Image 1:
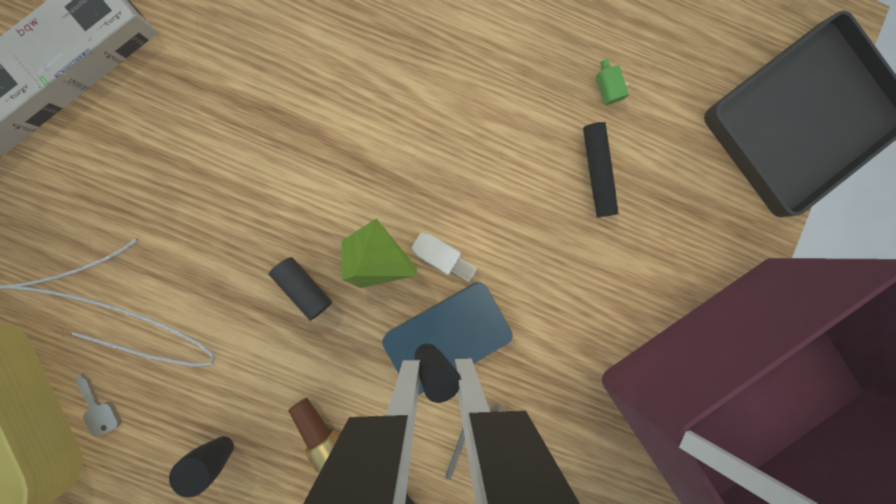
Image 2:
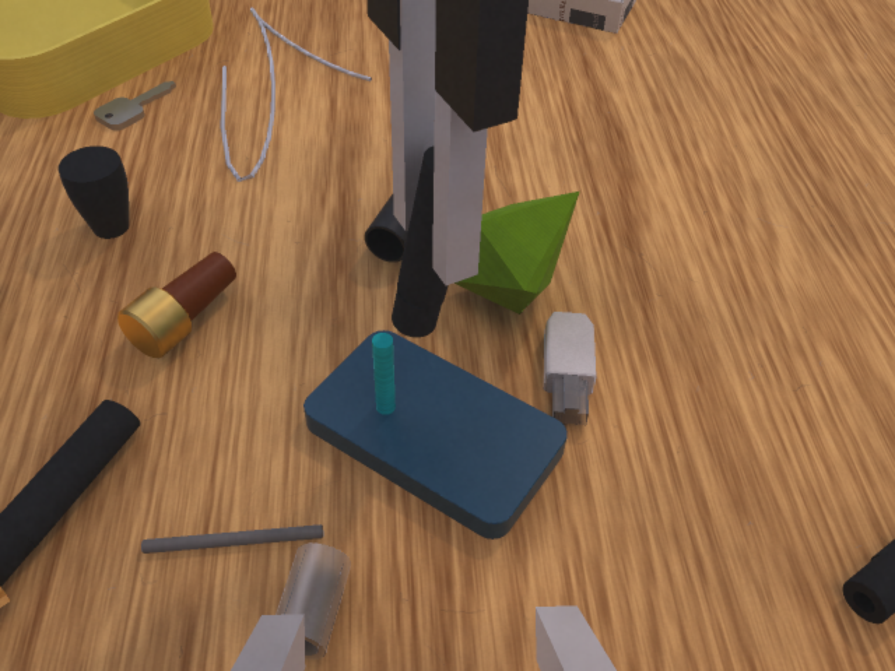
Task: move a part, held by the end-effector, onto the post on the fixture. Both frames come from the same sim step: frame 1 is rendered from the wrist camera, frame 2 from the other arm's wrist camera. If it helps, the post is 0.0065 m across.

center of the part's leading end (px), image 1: (426, 355)
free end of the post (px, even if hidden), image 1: (430, 375)
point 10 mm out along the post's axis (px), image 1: (430, 382)
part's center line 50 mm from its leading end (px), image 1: (438, 376)
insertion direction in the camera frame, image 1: [-0.04, 0.01, 1.00]
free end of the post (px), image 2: (382, 340)
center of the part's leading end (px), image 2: (413, 320)
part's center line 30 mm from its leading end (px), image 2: (429, 254)
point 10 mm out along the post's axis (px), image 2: (381, 318)
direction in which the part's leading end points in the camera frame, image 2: [-0.18, 0.61, 0.77]
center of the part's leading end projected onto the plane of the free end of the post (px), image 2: (414, 323)
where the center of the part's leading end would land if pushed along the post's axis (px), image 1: (426, 355)
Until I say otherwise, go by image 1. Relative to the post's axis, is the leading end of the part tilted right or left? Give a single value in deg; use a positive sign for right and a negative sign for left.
-7
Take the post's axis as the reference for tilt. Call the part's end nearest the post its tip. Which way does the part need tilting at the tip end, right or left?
Right
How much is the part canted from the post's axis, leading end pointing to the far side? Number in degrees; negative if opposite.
7
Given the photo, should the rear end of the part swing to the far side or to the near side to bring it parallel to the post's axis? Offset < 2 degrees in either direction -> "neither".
far side
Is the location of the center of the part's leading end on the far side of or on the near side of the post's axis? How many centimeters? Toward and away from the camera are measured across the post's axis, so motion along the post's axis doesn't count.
near side, 1.2 cm
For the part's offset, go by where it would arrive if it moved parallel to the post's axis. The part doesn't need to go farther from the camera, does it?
Yes, it does.
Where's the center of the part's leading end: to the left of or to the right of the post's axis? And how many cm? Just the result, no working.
left, 0.3 cm
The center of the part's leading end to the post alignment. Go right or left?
right
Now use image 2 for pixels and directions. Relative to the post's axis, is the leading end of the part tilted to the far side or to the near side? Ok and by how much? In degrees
far side, 4 degrees
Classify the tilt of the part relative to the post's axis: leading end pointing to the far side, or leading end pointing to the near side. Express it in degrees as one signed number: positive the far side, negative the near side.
4
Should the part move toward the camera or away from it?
toward
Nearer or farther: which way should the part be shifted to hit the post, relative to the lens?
Nearer
